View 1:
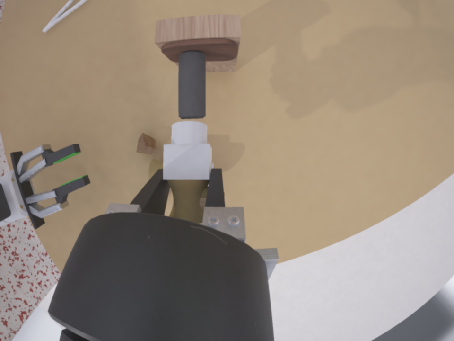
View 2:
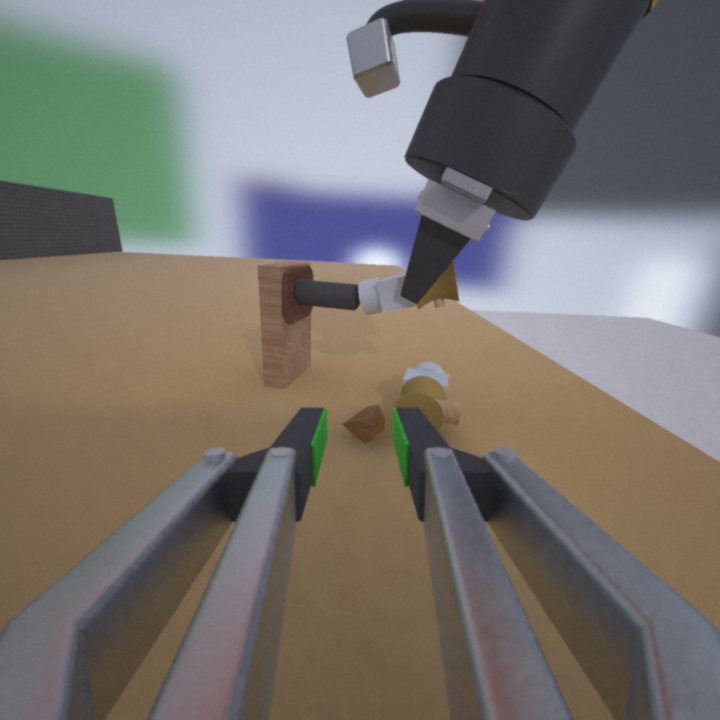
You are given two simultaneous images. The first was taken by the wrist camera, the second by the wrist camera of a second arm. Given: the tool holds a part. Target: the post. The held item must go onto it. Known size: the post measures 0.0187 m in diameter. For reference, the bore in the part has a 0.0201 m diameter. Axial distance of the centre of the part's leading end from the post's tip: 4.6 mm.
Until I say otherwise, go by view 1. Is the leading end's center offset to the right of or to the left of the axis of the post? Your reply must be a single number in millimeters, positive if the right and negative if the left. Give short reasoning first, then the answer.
Leading end at (189, 125), post at (192, 118)
Gap along the axis ≈ 4.6 mm
Pushed straight on, it lands at (189, 119)
Its miss has a component of 2.8 px to the left
Scale that way ≈ 1.46 px/mm
Offset = 2.8 / 1.46 = 1.9 mm
=> -1.9
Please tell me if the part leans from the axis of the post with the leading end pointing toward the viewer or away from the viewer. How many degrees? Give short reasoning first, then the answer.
If it were straight, the part would be seen about 92° from end-on
It's seen about 75° from end-on
Its back end leans 92 - 75 = 17° toward the viewer, so its leading end points away from the viewer
=> 17° away
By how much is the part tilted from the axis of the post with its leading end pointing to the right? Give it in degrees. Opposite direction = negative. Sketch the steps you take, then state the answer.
Leading end at (189, 125)
50 mm back along its center line: (188, 199)
If it were straight, that would be at (192, 194)
The difference has a component of 3.7 px to the left
At about 1.41 px/mm, that's 3.7 / 1.41 = 2.6 mm
Its back end leans asin(2.6 / 50) = 3° that way, so its leading end points to the right
=> 3
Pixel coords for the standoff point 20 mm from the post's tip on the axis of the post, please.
(192, 147)
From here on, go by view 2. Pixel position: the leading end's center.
(364, 298)
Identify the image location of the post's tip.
(358, 297)
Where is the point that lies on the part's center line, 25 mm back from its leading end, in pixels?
(398, 291)
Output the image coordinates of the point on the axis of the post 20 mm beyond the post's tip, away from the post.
(385, 300)
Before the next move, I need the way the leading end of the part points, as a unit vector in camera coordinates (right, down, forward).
[-0.94, 0.14, 0.31]
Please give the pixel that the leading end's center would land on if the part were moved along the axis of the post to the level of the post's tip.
(357, 298)
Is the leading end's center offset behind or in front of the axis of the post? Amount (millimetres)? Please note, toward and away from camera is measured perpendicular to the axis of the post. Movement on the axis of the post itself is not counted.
1.9 mm in front
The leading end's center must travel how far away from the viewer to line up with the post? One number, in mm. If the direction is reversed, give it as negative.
1.9
